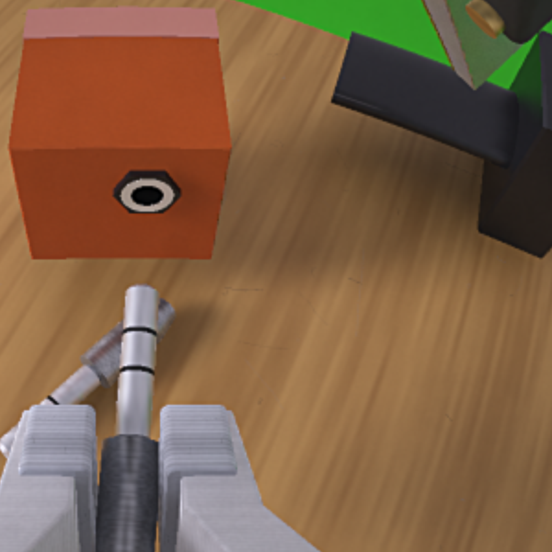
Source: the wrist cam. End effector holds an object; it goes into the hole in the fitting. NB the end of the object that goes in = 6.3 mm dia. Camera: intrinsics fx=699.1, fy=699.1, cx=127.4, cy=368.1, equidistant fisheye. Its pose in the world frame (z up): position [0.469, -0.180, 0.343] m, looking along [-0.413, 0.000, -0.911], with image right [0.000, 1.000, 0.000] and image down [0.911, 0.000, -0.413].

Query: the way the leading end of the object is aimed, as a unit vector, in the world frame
[-0.99, 0.07, 0.09]
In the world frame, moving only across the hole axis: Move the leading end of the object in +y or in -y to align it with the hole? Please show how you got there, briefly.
Move right ≈ 1.2 mm, along [0.00, 1.00, 0.03]
Move away from the camera ≈ 0.9 mm, along [0.00, 0.03, -1.00]
y: 1.2 × 1.0 + 0.9 × 0.03 = 1.2 mm
So: +y
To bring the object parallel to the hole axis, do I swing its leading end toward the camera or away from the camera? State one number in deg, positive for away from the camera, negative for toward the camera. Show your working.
Leading end at (142, 289)
30 mm back along its center line: (132, 443)
If it were straight, that would be at (144, 439)
The difference has a component of 4.9 px away from the camera
At about 1.81 px/mm, that's 4.9 / 1.81 = 2.7 mm
Its back end leans asin(2.7 / 30) = 5° that way, so its leading end points toward the camera
So: 5
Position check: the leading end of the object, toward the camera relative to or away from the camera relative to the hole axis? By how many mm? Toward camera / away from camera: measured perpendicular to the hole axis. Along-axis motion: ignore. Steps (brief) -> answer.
Leading end at (142, 289), hole at (147, 195)
Gap along the axis ≈ 23.4 mm
Pushed straight in, it lands at (141, 193)
Its miss has a component of 2.7 px toward the camera
Scale that way ≈ 2.97 px/mm
Offset = 2.7 / 2.97 = 0.9 mm
So: toward, 0.9 mm
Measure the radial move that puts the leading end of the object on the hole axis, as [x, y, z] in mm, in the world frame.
[0.0, 1.2, -0.9]
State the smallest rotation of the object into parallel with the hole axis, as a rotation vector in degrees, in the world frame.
[0, -5, 4]
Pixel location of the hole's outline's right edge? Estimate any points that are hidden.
(163, 195)
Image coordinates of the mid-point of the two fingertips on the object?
(127, 460)
